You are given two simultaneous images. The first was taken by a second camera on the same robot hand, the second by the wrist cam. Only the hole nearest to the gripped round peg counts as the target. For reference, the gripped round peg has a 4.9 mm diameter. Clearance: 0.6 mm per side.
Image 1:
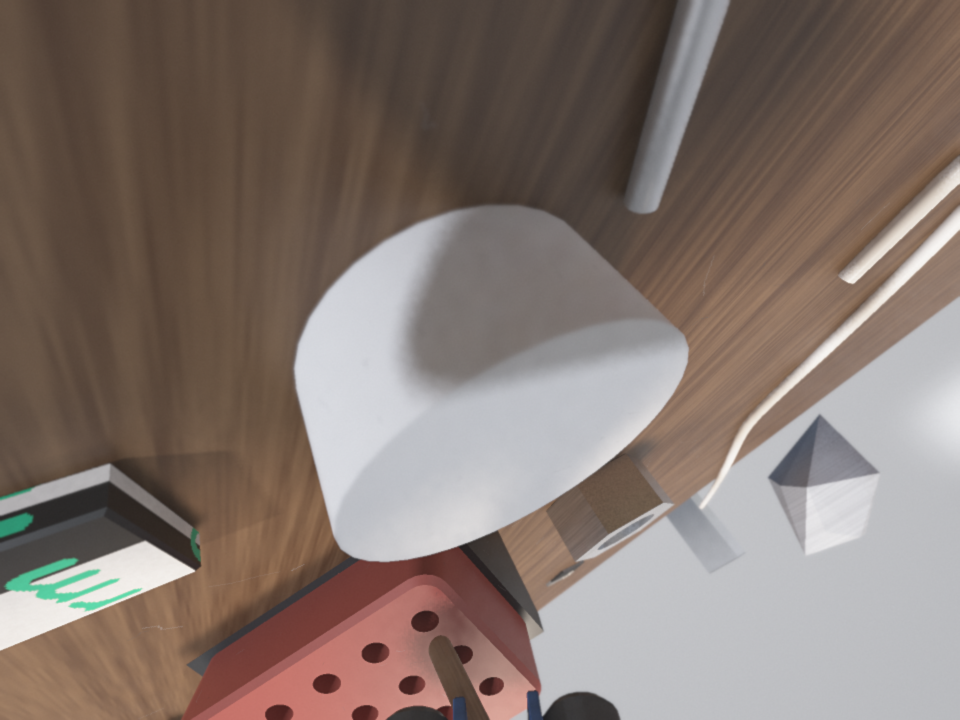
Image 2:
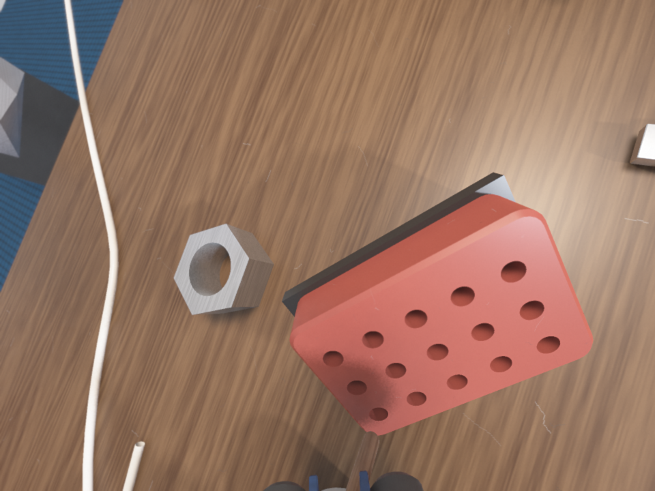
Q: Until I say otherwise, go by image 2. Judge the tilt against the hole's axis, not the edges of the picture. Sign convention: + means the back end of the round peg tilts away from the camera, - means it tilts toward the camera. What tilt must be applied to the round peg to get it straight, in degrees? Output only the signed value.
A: +5
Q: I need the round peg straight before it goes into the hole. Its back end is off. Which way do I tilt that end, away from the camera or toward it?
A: Away from the camera.
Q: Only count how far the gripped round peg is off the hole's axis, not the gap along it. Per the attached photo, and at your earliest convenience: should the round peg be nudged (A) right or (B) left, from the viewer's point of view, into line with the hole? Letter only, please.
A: A
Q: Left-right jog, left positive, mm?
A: -2.4 mm
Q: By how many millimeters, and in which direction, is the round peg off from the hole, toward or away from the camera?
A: 0.9 mm away from the camera
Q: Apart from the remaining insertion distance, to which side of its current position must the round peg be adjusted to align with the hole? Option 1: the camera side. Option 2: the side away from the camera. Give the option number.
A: 1
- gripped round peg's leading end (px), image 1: (435, 639)
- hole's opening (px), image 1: (425, 621)
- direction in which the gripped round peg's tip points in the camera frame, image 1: [-0.48, -0.28, 0.83]
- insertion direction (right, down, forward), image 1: [-0.12, -0.29, 0.95]
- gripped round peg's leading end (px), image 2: (373, 433)
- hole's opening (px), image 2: (378, 414)
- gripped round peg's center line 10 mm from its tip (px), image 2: (363, 465)
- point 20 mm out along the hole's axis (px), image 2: (388, 486)
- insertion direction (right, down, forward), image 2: [0.04, -0.37, 0.93]
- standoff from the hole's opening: 5.6 mm
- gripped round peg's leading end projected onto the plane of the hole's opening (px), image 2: (371, 416)
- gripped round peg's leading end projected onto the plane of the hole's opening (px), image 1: (435, 616)
